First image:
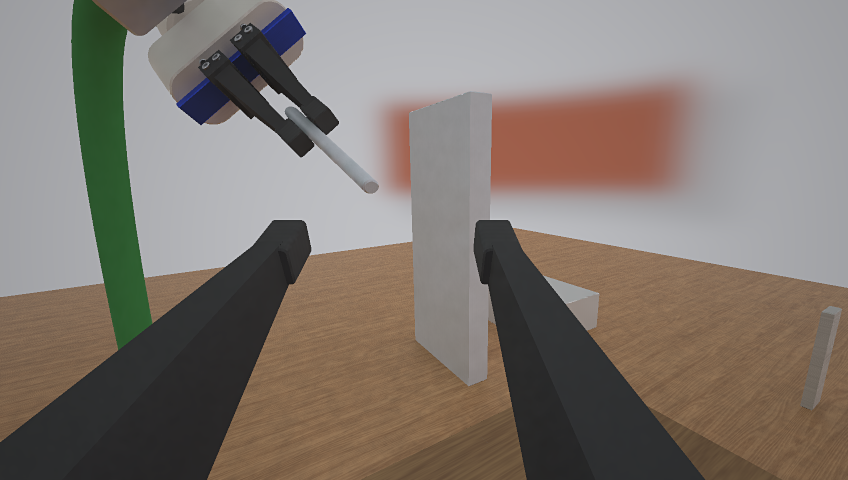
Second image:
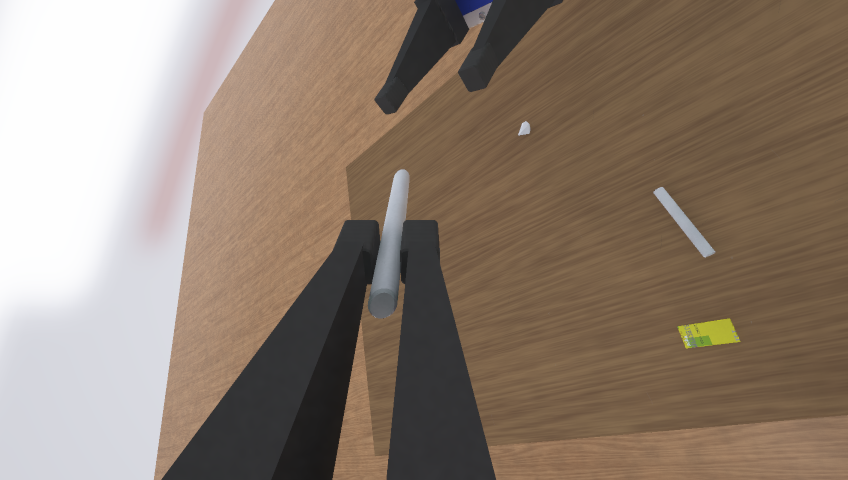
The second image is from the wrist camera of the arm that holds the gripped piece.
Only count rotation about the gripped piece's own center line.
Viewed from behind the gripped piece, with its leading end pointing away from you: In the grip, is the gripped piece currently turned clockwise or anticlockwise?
clockwise

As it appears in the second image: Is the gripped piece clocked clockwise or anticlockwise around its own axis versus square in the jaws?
clockwise

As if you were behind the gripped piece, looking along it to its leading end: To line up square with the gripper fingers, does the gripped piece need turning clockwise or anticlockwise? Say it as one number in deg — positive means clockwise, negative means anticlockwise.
-17.3
